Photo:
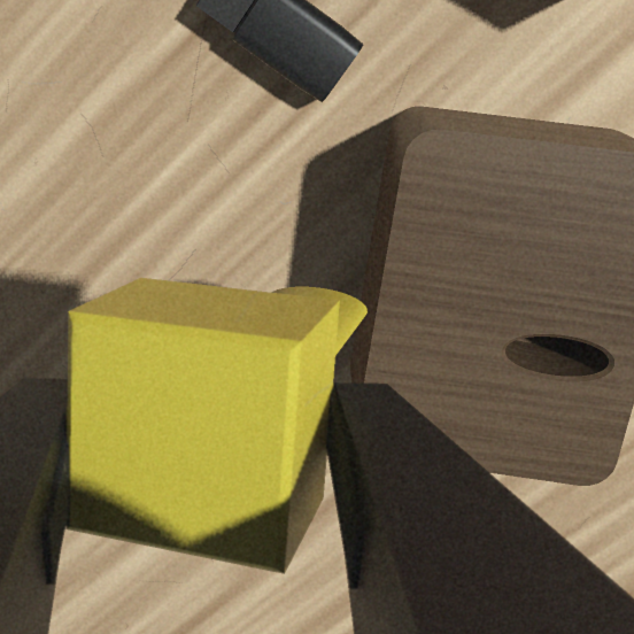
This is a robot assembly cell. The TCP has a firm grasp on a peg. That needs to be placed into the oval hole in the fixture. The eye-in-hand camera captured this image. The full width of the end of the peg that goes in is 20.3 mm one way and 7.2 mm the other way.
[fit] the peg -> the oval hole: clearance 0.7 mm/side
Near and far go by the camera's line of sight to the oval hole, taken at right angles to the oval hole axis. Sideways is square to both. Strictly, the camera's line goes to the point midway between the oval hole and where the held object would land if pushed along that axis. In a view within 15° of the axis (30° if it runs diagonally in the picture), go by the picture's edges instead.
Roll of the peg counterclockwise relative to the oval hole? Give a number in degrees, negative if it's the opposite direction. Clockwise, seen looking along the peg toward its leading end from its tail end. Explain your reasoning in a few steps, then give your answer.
Across its leading end, its midline runs from [266, 299] to [365, 311]
Matched to the oval hole, that would run from [267, 296] to [365, 315]
So it's rolled about 5° counterclockwise
So: 5
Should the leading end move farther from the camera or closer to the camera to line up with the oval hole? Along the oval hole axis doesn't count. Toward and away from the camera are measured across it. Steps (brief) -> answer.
Leading end at [315, 305], oval hole at [557, 358]
Gap along the axis ≈ 16.1 mm
Pushed straight in, it lands at [315, 281]
Its miss has a component of 151.4 px closer to the camera
Scale that way ≈ 4.45 px/mm
Offset = 151.4 / 4.45 = 34.0 mm
So: Farther
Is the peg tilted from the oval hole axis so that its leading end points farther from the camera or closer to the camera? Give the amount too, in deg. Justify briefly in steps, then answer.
Leading end at [315, 305]
50 mm back along its center line: [243, 375]
If it were straight, that would be at [315, 413]
The difference has a component of 56.1 px closer to the camera
At about 6.41 px/mm, that's 56.1 / 6.41 = 8.8 mm
Its tail end leans asin(8.8 / 50) = 10° that way, so its leading end points farther from the camera
So: 10° farther
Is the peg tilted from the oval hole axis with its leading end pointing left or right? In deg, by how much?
9° right
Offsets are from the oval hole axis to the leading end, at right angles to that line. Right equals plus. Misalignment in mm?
-41.5 mm
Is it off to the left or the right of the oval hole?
left
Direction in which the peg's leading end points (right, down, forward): [0.32, -0.22, 0.92]
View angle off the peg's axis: 17°
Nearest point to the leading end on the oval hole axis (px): [577, 388]
